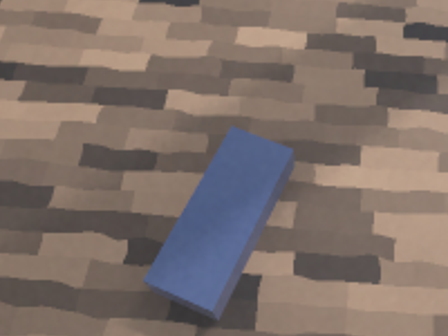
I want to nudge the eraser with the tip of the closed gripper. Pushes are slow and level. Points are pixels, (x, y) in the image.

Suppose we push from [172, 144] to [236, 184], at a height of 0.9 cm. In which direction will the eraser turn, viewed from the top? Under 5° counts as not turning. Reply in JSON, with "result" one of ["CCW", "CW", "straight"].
{"result": "CW"}
